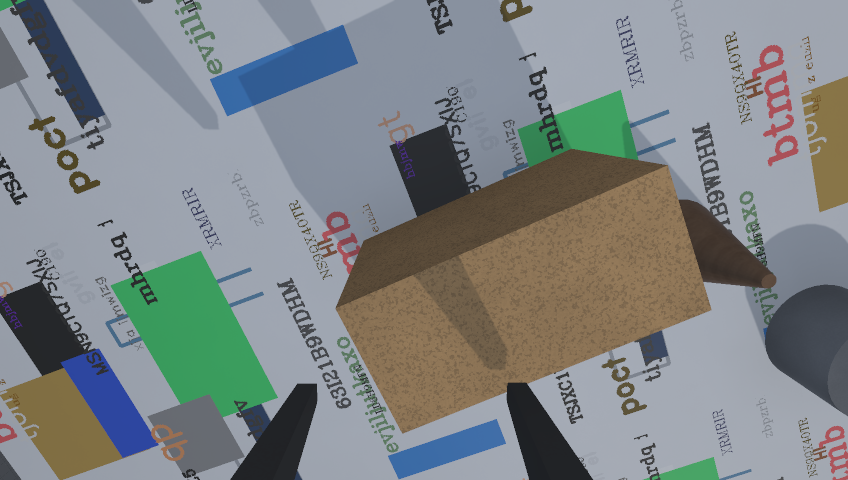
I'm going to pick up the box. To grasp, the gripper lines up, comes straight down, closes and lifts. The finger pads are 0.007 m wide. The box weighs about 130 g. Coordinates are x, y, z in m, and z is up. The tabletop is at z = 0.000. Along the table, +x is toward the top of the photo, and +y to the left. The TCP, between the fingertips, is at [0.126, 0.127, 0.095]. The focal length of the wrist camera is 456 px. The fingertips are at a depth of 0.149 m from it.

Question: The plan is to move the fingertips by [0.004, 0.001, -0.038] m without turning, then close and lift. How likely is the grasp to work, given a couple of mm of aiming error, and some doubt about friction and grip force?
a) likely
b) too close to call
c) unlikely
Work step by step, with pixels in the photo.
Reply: Open fingertips: [332, 329] and [485, 329]
Their height above the table: 0.057 m
Way in: a finger hits the box at [513, 360].
Answer: c
